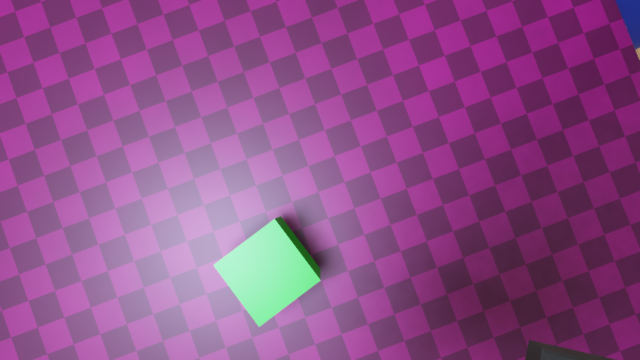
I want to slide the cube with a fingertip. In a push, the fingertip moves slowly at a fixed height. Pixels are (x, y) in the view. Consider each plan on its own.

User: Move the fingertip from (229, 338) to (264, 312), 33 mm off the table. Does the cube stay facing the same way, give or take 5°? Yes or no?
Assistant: No

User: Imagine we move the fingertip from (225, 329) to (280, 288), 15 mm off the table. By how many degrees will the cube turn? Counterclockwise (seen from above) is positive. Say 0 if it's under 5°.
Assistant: 44

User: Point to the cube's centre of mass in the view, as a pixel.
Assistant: (270, 267)

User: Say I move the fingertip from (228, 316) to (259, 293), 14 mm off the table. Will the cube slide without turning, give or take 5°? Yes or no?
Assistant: No

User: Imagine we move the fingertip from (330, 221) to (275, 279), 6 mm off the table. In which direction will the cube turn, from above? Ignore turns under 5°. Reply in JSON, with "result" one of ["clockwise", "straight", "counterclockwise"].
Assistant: {"result": "clockwise"}

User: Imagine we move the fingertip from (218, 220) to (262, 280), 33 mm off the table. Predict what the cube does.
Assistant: It slides, and turns counterclockwise by about 25° (seen from above).

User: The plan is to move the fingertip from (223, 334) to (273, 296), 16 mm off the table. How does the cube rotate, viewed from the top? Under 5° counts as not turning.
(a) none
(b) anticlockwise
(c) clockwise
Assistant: b

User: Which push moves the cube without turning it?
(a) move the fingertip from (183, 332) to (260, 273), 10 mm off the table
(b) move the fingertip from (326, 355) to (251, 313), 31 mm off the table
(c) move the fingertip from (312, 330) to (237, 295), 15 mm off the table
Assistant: (a)
